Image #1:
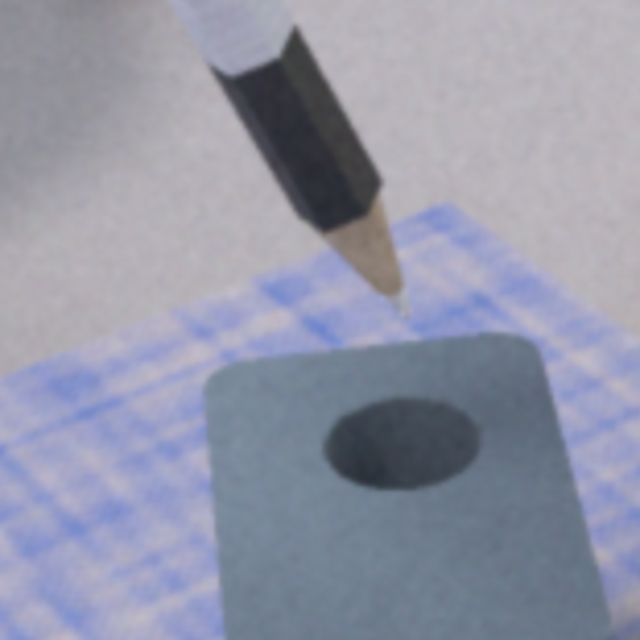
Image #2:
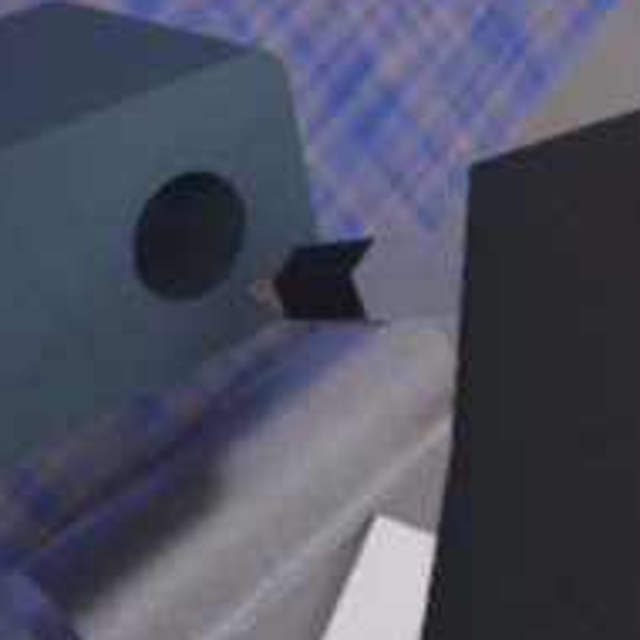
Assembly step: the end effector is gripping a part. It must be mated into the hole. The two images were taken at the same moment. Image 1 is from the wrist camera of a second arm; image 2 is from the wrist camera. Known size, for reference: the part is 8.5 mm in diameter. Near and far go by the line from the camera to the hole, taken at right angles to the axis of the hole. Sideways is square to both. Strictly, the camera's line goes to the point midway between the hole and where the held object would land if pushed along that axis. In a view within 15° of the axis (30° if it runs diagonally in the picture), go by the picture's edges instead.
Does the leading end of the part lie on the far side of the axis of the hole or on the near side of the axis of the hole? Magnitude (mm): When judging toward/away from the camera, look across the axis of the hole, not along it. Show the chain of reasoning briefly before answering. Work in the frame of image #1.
Image #1: leading end at (407, 315), hole at (403, 441)
Image #2: leading end at (255, 289), hole at (191, 236)
Let g be the gap along the axis, d the offset away from image #1's camera, and s the offset to the right in image #1
s ≈ 1.3 mm
In image #1 it looks 11.8 mm out along the axis: 0.81 g + 0.59 d = 11.8
In image #2 it looks 2.6 mm across the axis (down is positive): -0.62 d + 0.79 s = 2.6
Solving: g = 16.4 mm, d = -2.5 mm
Final answer: near side, 2.5 mm
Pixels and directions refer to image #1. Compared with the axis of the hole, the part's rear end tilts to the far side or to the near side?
near side
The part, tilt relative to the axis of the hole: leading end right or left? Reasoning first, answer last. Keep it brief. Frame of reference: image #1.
Leading end at (407, 315)
30 mm back along its center line: (276, 86)
If it were straight, that would be at (387, 32)
The difference has a component of 114.7 px left
At about 11.47 px/mm, that's 114.7 / 11.47 = 10.0 mm
Its rear end leans asin(10.0 / 30) = 19° that way, so its leading end points right
Final answer: right
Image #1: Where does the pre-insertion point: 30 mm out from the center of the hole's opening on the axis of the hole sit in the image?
(384, 178)
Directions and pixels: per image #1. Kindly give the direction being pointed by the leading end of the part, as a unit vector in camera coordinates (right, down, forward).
[0.30, 0.66, 0.69]
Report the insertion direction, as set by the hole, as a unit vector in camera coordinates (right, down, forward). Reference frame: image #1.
[-0.01, 0.83, 0.55]
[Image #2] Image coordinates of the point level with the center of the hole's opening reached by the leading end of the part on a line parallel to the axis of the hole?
(174, 254)
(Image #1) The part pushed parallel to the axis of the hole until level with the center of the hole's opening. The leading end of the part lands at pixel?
(417, 456)
